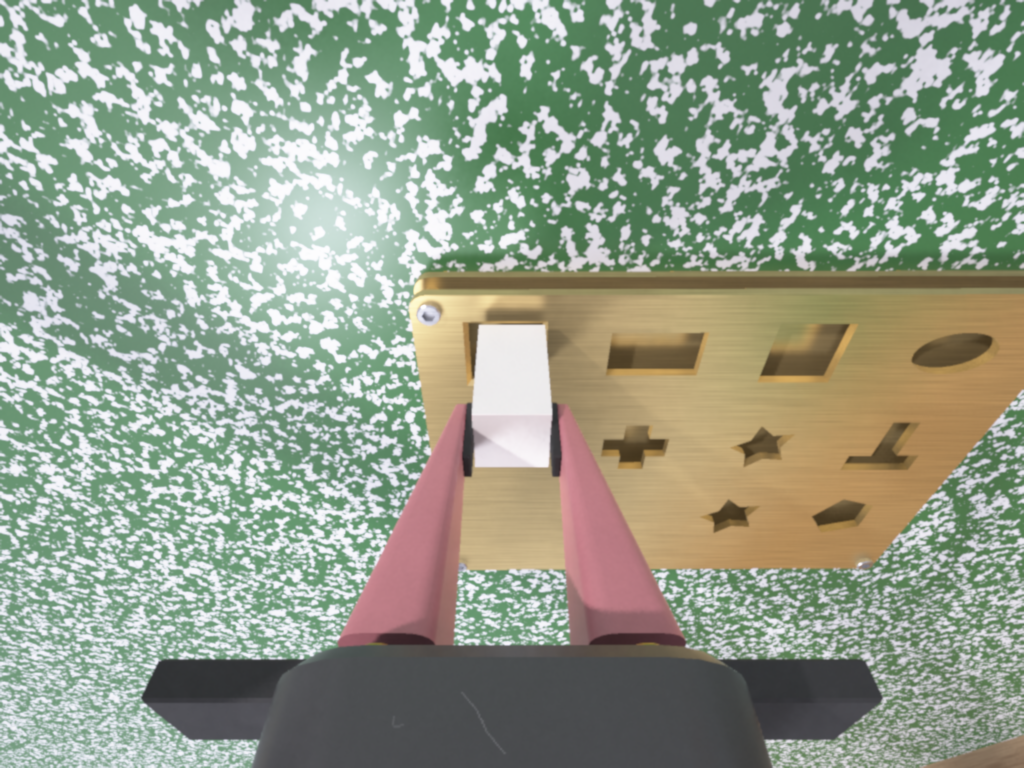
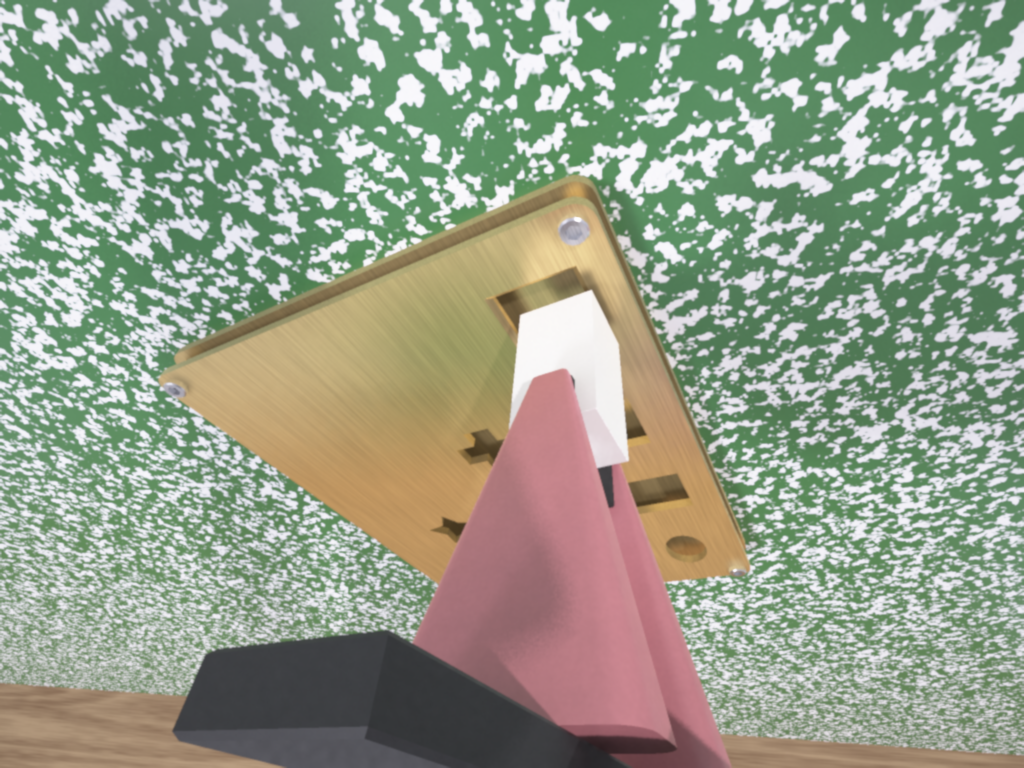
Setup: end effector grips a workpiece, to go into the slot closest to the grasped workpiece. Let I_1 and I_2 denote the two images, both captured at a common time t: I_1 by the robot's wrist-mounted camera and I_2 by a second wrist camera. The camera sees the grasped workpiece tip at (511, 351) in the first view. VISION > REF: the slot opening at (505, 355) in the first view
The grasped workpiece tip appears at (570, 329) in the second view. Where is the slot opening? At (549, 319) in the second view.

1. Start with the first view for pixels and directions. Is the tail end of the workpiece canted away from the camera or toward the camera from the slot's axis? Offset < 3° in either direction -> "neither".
neither
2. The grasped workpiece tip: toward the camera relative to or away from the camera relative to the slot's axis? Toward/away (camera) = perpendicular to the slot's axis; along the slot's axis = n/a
Toward
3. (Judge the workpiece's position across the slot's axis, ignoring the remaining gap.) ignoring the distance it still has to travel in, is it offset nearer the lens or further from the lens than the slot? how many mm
nearer the lens, 4.9 mm
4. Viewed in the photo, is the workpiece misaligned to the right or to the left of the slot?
Right
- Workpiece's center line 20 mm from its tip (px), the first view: (511, 397)
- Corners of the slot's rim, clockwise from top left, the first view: (467, 325), (543, 325), (540, 382), (471, 382)
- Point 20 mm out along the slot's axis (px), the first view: (505, 401)
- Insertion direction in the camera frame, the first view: [0.00, -0.66, 0.75]
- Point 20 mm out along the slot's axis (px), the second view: (546, 376)
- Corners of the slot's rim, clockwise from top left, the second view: (491, 301), (572, 272), (605, 335), (530, 358)
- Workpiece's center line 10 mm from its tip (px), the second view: (570, 357)
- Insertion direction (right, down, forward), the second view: [0.08, -0.74, 0.67]
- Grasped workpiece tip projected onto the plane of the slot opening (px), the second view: (570, 318)
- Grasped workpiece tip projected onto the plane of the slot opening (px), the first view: (511, 342)
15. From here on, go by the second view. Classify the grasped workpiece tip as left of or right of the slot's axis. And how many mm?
Right, 5.2 mm
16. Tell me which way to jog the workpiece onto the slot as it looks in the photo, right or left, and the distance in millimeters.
Left, 5.2 millimeters
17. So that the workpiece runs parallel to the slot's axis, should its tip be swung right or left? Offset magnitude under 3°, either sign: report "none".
none
